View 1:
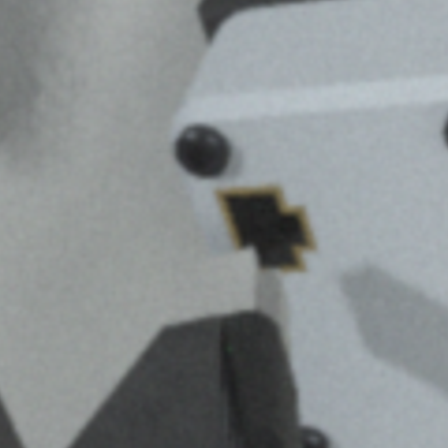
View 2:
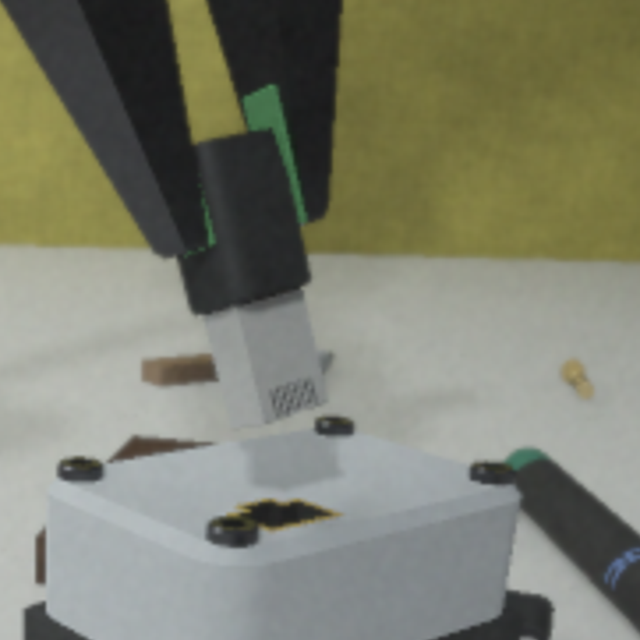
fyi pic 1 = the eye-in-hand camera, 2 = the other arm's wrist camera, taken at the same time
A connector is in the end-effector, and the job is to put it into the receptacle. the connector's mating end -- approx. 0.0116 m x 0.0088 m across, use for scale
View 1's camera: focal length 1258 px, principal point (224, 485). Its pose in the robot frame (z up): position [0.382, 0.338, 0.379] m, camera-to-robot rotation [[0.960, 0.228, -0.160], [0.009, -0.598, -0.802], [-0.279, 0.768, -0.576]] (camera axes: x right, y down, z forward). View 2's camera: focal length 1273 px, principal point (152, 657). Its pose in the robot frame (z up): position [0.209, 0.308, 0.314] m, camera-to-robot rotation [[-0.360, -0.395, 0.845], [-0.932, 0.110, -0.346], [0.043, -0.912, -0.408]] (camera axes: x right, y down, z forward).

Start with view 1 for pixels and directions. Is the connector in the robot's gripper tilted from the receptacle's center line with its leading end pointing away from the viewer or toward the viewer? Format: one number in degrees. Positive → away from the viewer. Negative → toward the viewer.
17

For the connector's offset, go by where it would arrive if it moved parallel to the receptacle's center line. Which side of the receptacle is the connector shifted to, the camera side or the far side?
The camera side, 1.8 mm.

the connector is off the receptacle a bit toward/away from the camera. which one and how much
toward, 1.8 mm

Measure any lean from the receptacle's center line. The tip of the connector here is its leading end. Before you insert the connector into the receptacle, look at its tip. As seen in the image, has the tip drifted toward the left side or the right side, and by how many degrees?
The left side, 11 degrees

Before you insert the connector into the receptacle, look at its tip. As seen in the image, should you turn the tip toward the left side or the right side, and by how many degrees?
The right side, 11 degrees

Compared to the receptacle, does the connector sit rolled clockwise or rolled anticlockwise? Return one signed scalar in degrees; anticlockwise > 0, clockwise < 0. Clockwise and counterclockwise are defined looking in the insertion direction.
0
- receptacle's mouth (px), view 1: (261, 231)
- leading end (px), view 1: (238, 294)
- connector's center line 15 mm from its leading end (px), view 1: (237, 368)
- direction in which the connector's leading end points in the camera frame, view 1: [0.01, -0.65, 0.76]
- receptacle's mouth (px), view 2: (285, 514)
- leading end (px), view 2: (280, 416)
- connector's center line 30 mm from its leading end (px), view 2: (223, 179)
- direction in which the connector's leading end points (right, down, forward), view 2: [0.26, 0.94, 0.24]
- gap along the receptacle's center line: 13.2 mm
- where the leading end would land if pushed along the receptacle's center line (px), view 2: (271, 514)
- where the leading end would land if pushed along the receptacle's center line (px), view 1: (267, 222)
